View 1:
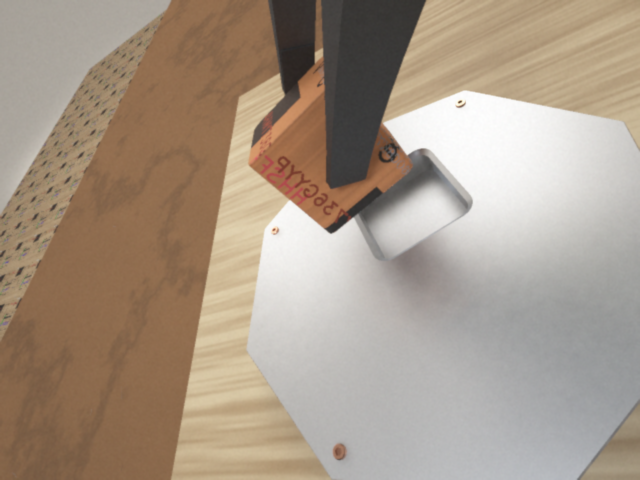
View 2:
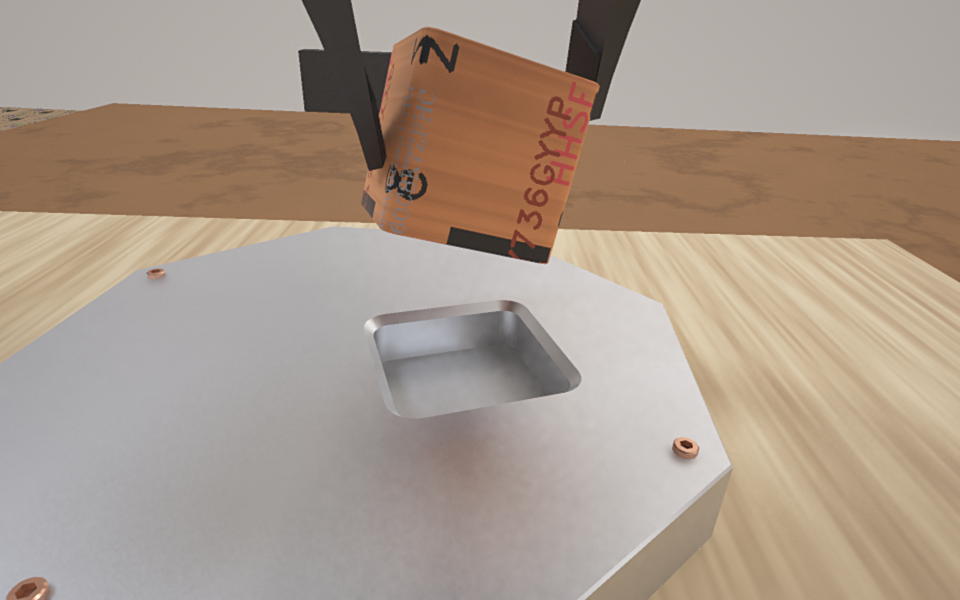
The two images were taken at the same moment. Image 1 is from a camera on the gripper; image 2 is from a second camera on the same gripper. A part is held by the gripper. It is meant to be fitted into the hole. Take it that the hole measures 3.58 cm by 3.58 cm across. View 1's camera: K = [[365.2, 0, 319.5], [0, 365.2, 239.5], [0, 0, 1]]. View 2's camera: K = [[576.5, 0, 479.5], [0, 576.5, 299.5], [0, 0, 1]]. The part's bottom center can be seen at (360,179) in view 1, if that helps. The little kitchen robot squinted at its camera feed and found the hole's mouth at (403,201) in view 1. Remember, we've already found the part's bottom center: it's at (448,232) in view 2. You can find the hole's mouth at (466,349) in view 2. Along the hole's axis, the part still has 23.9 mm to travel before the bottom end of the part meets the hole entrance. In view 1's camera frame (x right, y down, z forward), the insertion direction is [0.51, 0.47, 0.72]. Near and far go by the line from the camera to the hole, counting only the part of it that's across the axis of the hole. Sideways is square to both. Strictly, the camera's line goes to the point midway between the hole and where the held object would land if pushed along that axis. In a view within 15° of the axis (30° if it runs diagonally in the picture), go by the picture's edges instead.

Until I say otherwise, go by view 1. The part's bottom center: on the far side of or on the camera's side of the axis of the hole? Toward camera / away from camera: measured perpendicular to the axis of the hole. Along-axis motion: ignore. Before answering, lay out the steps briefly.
View 1: bottom at (360,179), hole at (403,201)
View 2: bottom at (448,232), hole at (466,349)
Let g be the gap along the axis, d the offset away from view 1's camera, and s the offset to the right in view 1
s ≈ -8.2 mm
In view 1 it looks 13.8 mm out along the axis: 0.64 g + 0.76 d + 0.03 s = 13.8
In view 2 it looks -4.1 mm across the axis (right is positive): 0.95 d + 0.32 s = -4.1
Solving: g = 23.8 mm, d = -1.6 mm
Answer: camera's side
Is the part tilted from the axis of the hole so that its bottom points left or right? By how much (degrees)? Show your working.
Bottom at (360,179)
30 mm back along its center line: (297,115)
If it were straight, that would be at (314,116)
The difference has a component of 15.7 px left
At about 3.51 px/mm, that's 15.7 / 3.51 = 4.5 mm
Its top leans asin(4.5 / 30) = 9° that way, so its bottom points right
Answer: right, 9 degrees
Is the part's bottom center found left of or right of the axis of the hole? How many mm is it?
left, 8.2 mm
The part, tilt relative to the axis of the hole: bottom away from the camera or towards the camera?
towards
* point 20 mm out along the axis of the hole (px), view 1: (383,169)
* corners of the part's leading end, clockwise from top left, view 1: (320,188), (387,128), (416,166), (329,237)
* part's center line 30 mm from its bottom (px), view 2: (485,83)
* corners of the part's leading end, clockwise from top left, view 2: (359,202), (496,232), (553,266), (381,232)
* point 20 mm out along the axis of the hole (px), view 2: (468,264)
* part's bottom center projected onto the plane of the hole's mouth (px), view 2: (448,331)
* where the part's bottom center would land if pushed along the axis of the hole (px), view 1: (387,216)
